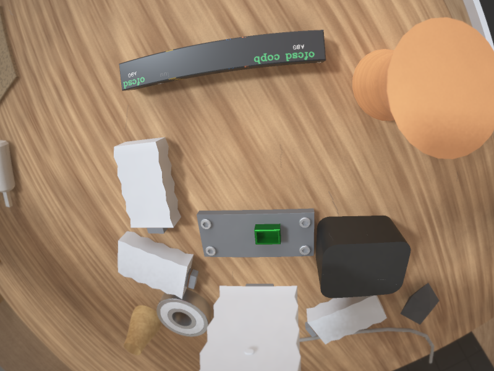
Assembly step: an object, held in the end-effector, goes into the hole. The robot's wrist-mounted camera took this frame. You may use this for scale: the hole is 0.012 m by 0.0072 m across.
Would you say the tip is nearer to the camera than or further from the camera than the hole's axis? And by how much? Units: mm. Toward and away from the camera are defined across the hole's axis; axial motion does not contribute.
nearer, 2.5 mm
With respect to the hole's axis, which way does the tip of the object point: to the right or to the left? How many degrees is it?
0°
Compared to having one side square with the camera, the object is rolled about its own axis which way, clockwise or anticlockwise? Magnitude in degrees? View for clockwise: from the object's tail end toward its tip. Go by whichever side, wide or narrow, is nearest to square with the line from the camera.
anticlockwise, 10°
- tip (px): (260,289)
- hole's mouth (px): (267,237)
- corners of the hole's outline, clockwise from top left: (256,232), (277,231), (278,242), (257,243)
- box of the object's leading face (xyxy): [246, 283, 274, 294]
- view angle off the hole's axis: 31°
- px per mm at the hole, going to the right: 1.8
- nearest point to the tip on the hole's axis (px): (260,293)
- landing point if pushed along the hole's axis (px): (267,233)
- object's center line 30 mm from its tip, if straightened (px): (254,346)
